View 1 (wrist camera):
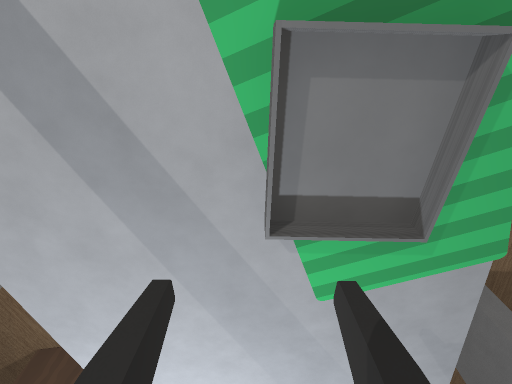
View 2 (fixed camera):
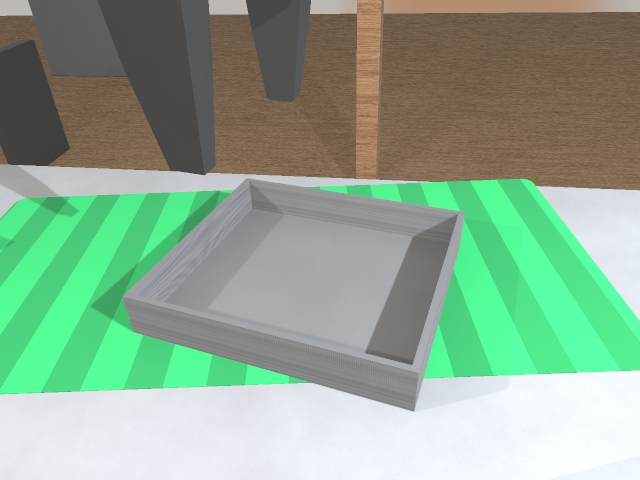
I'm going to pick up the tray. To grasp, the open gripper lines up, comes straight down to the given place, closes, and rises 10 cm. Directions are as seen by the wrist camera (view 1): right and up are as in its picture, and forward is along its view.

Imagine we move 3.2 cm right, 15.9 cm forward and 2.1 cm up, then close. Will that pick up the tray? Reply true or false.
true
